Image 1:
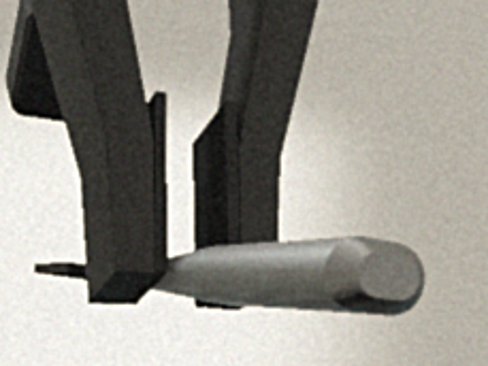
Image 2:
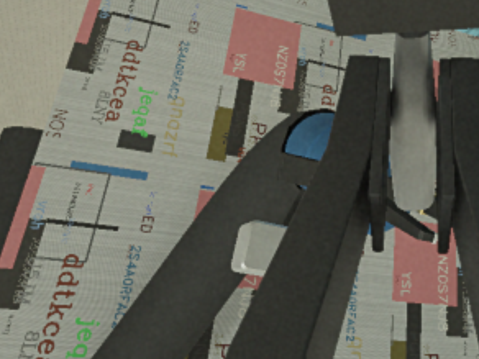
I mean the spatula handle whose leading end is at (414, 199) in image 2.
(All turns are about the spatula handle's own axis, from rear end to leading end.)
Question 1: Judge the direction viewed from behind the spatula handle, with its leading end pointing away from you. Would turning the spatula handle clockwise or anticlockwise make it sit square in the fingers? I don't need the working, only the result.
clockwise

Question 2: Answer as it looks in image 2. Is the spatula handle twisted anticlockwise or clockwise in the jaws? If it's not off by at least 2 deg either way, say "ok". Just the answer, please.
anticlockwise

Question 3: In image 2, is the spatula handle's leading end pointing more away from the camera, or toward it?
away

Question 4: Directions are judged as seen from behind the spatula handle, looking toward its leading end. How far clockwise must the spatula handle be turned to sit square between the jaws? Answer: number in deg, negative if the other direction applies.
+5
